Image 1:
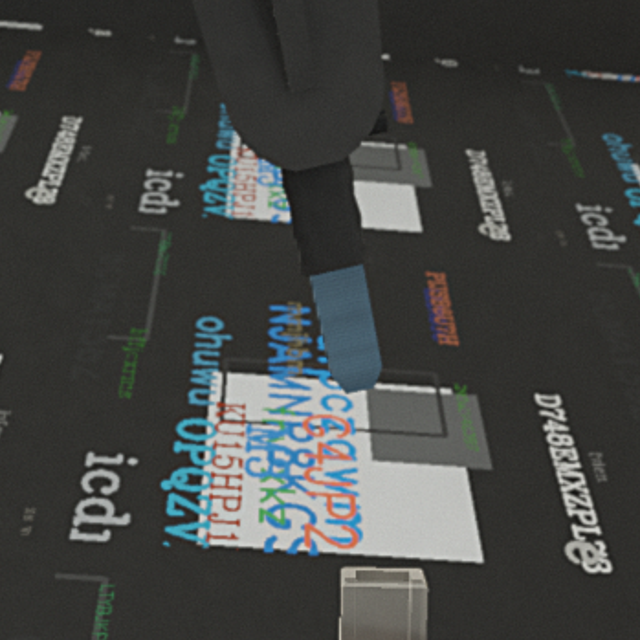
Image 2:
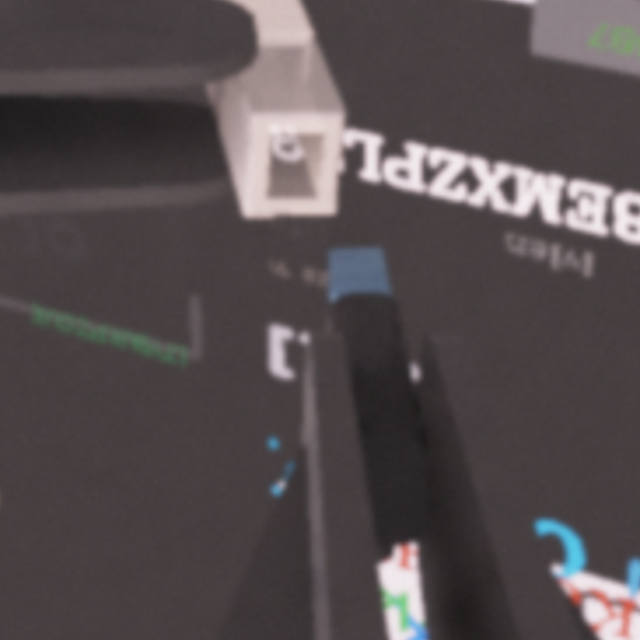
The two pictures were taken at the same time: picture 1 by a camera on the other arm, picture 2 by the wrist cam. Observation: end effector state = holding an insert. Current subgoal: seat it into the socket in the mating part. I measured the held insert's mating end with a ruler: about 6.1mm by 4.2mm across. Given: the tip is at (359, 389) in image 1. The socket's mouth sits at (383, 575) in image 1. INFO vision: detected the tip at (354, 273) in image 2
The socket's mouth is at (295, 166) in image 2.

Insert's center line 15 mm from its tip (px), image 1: (335, 268)
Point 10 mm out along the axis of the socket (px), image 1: (385, 498)
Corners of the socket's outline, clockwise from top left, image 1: (355, 570), (409, 571), (412, 581), (356, 579)
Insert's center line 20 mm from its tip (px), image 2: (368, 372)
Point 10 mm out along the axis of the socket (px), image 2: (315, 223)
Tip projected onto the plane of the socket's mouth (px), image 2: (302, 132)
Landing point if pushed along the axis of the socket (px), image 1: (355, 574)
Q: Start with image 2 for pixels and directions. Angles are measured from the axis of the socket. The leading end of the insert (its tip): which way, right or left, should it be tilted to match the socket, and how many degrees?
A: Left, 4°
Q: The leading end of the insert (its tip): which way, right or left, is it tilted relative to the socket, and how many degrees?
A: Right, 4°
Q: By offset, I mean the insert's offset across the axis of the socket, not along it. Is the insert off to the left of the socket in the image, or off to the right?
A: It's off to the right.
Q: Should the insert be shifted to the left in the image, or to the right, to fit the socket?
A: It should be shifted to the left.
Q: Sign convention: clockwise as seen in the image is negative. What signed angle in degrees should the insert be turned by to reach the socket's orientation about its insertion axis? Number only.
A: -5
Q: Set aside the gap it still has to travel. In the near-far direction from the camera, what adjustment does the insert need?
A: Move it farther from the camera.
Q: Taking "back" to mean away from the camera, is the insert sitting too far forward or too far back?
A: too far forward
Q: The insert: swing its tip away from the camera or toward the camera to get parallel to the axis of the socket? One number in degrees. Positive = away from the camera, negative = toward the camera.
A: -15
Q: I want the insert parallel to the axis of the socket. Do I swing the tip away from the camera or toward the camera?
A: Toward
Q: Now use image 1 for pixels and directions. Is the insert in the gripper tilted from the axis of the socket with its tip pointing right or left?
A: Right
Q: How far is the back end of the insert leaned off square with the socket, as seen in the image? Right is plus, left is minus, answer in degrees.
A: -12°
